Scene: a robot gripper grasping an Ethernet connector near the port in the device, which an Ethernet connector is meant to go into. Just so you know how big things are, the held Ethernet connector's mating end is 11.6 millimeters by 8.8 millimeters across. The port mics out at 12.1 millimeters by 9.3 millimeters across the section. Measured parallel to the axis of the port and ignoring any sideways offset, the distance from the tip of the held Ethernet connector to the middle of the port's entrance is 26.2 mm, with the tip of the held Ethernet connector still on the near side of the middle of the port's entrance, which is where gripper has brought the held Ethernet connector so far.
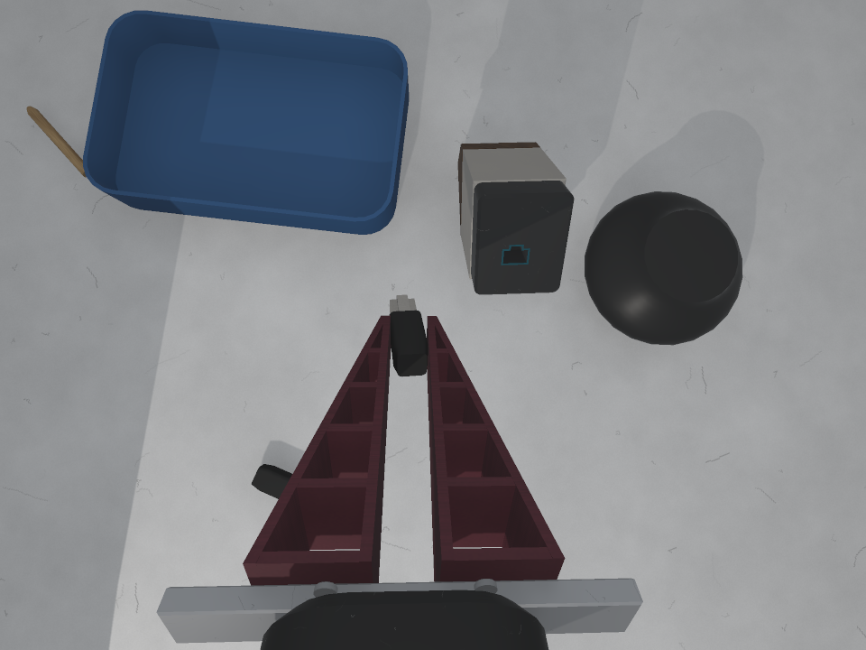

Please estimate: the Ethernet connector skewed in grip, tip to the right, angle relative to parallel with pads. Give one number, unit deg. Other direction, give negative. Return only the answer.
-6.2

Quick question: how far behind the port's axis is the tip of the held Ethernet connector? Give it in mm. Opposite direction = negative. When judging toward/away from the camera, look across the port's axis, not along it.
0

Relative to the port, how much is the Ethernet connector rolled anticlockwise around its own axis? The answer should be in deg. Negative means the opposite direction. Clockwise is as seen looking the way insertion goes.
-3.0

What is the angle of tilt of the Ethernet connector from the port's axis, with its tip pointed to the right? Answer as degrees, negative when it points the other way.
-6.1

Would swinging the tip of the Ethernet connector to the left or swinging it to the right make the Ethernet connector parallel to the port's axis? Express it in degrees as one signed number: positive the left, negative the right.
-6.1

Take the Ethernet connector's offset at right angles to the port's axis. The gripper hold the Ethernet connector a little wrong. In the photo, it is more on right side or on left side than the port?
Left side

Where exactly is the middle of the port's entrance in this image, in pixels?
[515, 256]

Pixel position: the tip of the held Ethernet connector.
[401, 304]

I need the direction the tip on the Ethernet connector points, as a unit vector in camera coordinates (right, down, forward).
[-0.14, -0.57, 0.81]

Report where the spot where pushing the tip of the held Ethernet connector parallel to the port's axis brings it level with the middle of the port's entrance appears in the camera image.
[402, 277]

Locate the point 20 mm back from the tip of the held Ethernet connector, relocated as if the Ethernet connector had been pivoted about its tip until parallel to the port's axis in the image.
[401, 329]
